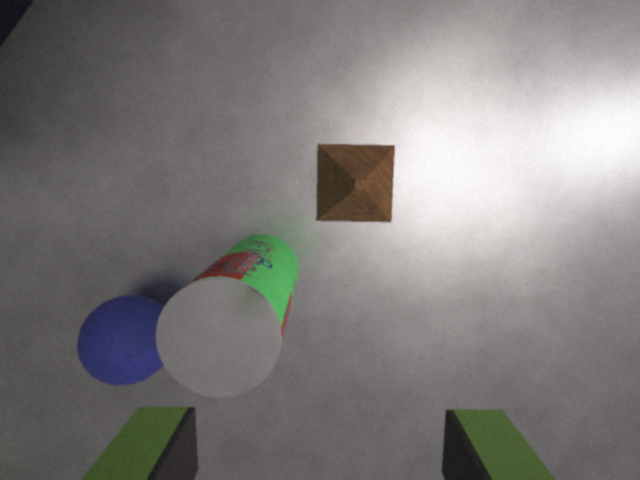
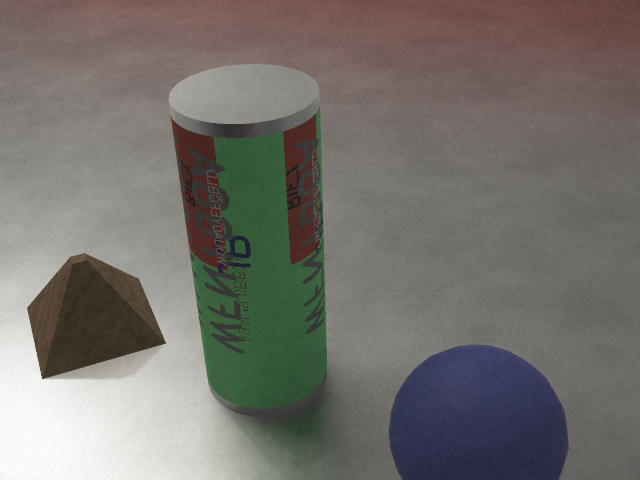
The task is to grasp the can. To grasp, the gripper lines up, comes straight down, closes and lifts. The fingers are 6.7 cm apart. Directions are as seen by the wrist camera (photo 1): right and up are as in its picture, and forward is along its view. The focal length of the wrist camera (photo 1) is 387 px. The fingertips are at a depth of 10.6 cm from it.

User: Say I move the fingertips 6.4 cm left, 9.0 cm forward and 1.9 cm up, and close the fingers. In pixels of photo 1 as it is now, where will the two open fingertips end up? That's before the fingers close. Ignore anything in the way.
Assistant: (127, 310) and (260, 311)

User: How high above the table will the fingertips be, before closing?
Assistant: 10.3 cm

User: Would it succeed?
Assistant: No.

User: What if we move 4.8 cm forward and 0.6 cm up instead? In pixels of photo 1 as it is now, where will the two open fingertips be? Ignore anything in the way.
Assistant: (235, 361) and (404, 362)

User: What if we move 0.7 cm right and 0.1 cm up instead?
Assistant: (224, 434) and (470, 436)
